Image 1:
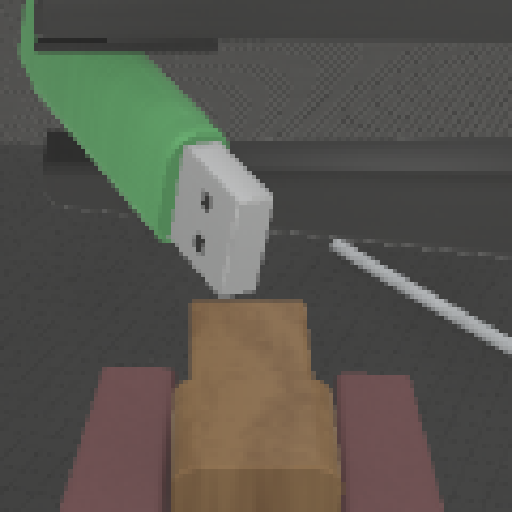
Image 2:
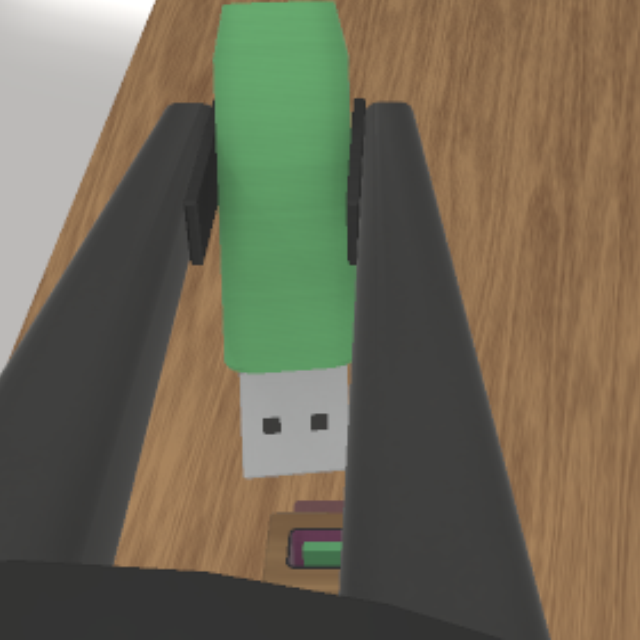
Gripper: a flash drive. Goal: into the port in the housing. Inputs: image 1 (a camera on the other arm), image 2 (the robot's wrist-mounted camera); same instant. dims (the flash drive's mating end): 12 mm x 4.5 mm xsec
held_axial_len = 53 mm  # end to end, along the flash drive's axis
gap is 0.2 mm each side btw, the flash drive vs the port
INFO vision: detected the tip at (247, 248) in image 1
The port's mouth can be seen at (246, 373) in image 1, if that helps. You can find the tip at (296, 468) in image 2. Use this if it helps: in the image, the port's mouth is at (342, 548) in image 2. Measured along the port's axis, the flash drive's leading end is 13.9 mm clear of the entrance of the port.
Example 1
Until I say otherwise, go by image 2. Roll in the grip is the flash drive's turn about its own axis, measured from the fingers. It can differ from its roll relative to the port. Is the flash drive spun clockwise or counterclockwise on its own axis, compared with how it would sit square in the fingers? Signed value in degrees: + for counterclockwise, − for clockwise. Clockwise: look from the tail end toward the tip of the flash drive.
9
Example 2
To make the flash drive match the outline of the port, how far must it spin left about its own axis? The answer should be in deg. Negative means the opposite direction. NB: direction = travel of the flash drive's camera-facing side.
9
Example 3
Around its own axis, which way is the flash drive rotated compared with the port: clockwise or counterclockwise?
counterclockwise
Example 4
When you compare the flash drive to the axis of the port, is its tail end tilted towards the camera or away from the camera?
away
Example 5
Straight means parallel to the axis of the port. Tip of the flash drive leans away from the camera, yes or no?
No
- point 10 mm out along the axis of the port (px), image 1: (243, 308)
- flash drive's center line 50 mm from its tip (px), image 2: (279, 25)
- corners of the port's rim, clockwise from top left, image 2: (292, 530), (395, 530), (394, 566), (288, 565)
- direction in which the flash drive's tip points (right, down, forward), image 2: [0.04, 1.00, 0.00]
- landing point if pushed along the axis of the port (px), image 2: (302, 551)
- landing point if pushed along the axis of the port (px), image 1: (251, 334)
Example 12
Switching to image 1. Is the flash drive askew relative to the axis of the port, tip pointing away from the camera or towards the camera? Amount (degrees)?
away, 4 degrees
